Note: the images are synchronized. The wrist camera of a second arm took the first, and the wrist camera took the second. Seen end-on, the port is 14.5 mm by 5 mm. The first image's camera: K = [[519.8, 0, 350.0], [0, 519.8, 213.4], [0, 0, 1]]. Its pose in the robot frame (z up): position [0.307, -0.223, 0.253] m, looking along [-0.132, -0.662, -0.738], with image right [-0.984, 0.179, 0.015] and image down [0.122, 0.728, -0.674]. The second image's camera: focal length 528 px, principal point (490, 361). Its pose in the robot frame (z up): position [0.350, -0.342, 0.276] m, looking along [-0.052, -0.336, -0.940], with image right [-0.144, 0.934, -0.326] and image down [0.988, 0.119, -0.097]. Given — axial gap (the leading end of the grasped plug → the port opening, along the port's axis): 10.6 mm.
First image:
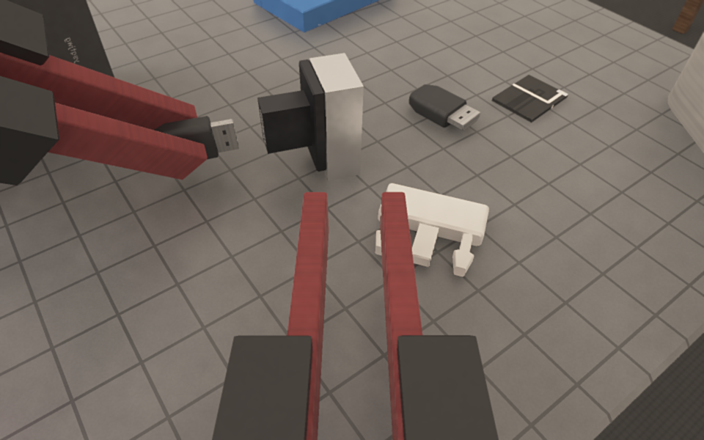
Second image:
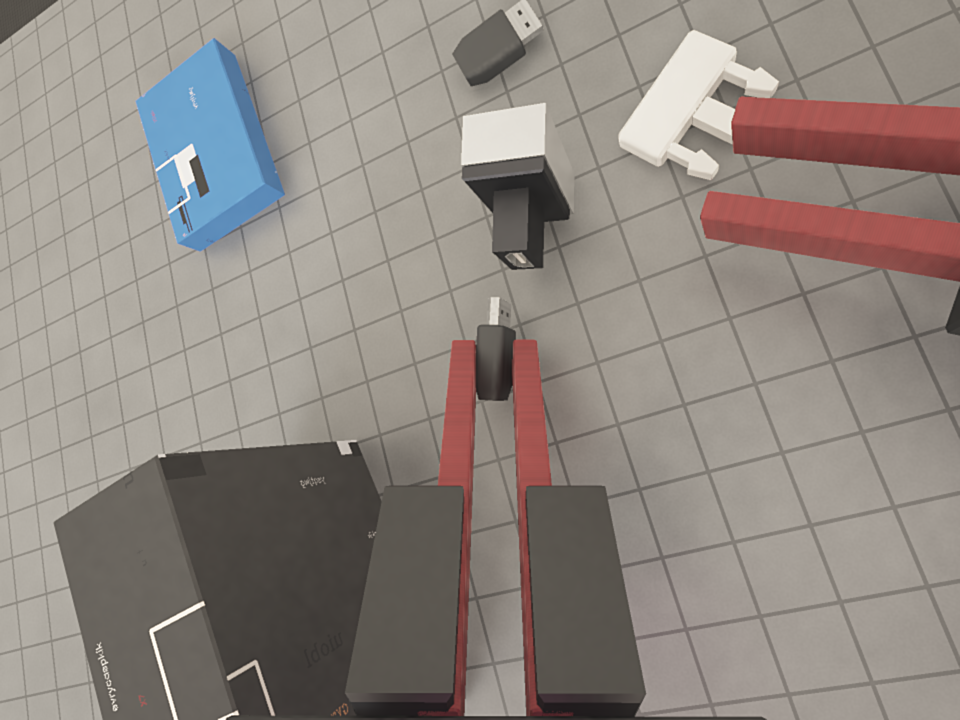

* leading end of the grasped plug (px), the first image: (235, 132)
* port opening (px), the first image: (262, 126)
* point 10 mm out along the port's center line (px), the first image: (237, 130)
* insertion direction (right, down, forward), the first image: [0.96, -0.21, 0.21]
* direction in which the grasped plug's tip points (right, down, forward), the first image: [0.97, -0.21, 0.15]
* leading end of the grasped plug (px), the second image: (499, 300)
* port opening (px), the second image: (518, 260)
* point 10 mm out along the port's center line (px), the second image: (517, 292)
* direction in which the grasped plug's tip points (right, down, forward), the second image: [0.06, -1.00, 0.04]
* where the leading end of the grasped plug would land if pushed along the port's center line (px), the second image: (500, 268)
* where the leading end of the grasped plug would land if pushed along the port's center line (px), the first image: (260, 128)
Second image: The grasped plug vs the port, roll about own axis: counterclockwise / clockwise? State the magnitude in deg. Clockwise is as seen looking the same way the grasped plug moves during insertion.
1° clockwise
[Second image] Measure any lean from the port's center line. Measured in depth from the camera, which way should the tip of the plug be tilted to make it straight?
Away from the camera
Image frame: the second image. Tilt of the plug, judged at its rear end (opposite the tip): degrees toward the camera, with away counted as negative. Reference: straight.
-3°
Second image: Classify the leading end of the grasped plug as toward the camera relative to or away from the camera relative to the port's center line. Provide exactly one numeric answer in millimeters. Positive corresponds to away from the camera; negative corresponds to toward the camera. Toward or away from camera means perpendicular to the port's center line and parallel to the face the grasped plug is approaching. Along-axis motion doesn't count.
9.7
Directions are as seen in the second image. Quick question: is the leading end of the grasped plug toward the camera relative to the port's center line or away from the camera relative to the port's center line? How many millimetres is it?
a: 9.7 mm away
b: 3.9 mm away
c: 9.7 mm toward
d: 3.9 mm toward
a
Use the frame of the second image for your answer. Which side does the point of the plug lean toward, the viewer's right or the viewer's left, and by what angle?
The viewer's right, 2°
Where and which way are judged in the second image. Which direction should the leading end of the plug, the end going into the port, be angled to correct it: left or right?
left
